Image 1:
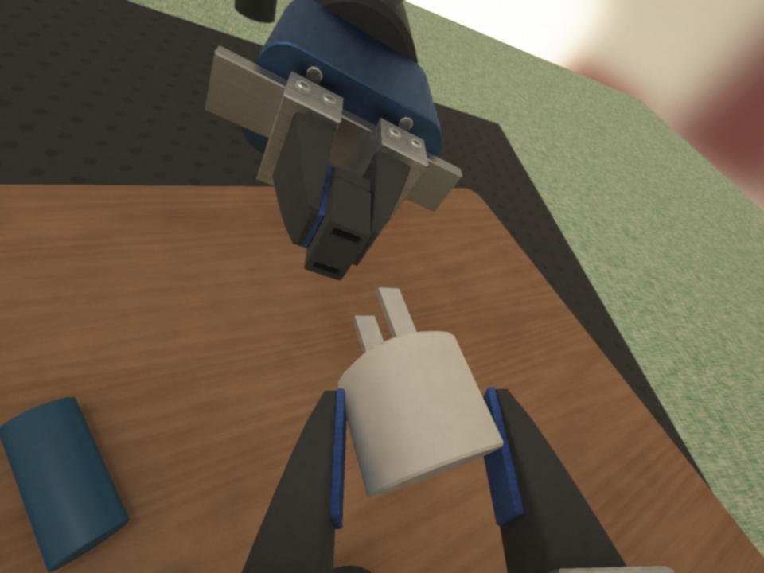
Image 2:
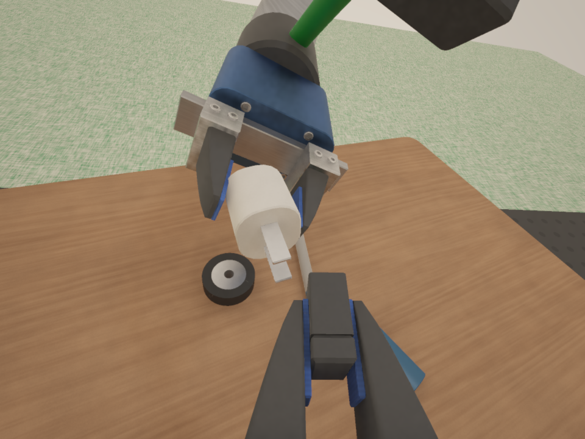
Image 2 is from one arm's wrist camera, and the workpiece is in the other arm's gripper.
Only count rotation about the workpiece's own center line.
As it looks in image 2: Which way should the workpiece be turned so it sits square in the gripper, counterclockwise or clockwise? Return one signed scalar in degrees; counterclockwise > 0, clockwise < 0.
-30
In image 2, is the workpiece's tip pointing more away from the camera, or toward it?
Toward
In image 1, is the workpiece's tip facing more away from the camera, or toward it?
Away
